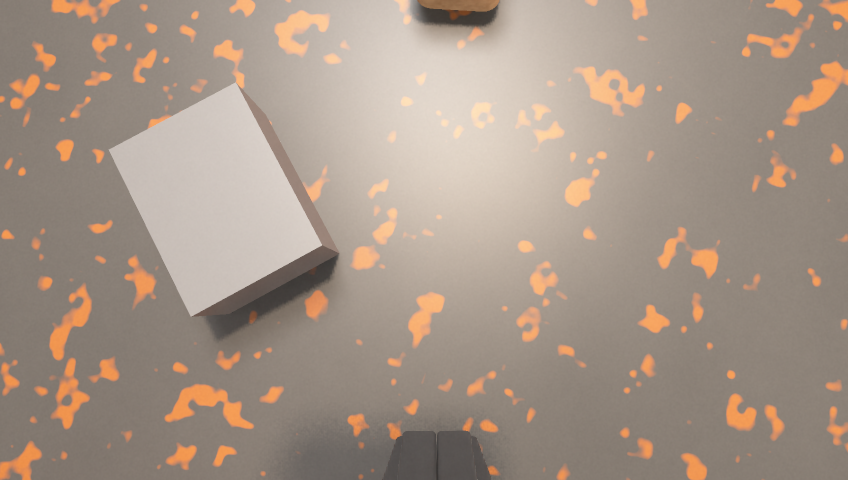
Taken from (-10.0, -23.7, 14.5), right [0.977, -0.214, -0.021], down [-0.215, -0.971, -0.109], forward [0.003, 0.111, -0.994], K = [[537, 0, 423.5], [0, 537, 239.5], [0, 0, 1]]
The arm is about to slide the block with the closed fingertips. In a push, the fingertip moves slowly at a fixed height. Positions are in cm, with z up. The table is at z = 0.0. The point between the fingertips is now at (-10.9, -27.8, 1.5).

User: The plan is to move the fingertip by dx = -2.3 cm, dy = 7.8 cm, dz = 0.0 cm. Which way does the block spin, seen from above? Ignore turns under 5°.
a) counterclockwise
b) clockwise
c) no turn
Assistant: a

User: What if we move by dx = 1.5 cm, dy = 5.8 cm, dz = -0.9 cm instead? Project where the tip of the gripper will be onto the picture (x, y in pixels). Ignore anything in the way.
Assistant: (443, 229)
